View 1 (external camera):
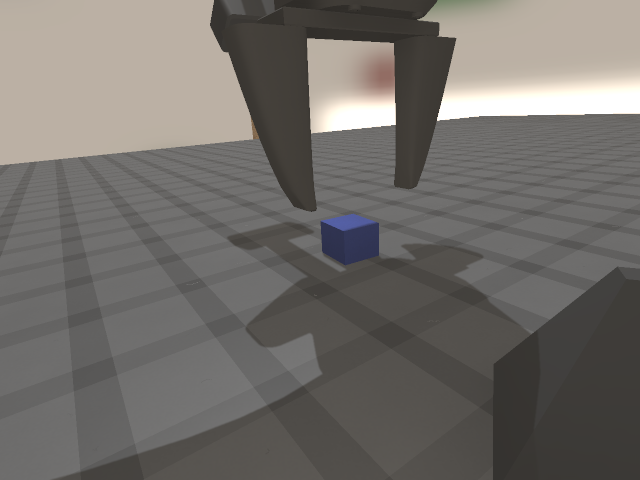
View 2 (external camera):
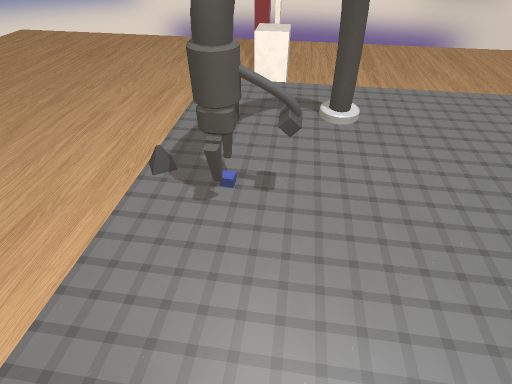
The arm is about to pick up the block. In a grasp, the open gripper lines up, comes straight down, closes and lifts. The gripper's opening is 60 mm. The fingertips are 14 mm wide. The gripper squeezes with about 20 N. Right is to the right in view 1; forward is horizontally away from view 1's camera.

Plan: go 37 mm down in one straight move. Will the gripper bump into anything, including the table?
Yes
